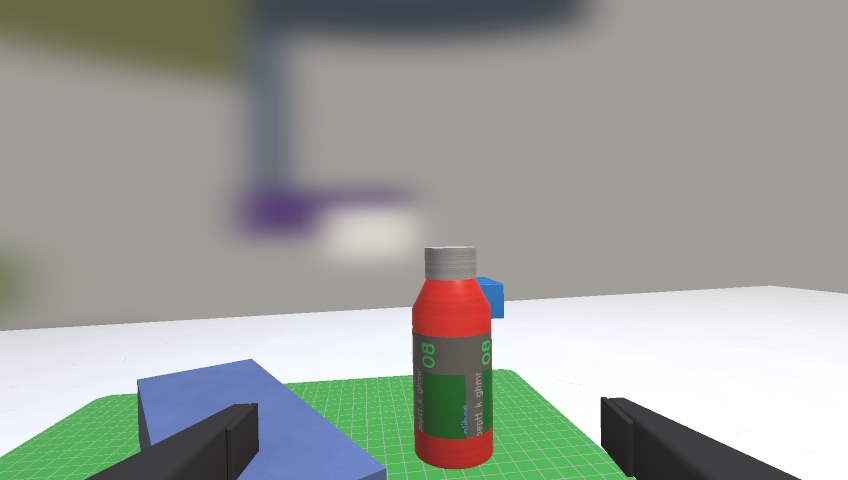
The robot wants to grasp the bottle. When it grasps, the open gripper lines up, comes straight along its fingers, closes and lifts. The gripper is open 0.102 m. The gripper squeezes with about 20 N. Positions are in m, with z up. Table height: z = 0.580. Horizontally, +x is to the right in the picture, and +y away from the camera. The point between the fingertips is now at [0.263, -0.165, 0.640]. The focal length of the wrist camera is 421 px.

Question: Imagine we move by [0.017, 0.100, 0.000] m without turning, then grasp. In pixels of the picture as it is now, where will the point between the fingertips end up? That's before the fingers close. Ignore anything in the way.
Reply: [459, 340]

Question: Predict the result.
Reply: It's held firmly, and lifts cleanly.

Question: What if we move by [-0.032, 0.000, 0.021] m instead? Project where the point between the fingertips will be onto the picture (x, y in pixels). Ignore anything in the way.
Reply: [319, 357]

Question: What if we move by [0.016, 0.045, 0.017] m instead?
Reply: [465, 332]
